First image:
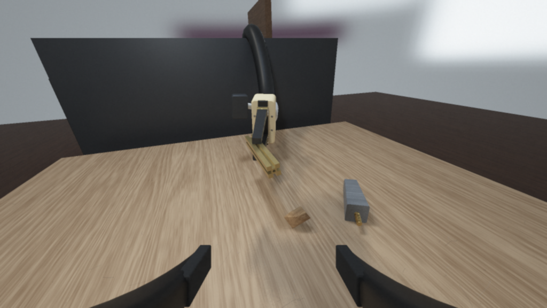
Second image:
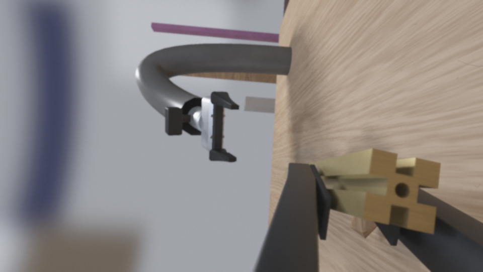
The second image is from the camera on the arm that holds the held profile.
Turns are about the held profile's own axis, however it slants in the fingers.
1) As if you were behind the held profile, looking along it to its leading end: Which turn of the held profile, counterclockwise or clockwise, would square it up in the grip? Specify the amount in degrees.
counterclockwise, 8°
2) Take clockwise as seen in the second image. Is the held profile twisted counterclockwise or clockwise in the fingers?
clockwise
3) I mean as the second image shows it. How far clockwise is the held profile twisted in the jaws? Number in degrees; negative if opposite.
+8
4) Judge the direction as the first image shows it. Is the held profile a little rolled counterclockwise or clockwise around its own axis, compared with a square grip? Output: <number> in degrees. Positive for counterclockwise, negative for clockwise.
+8
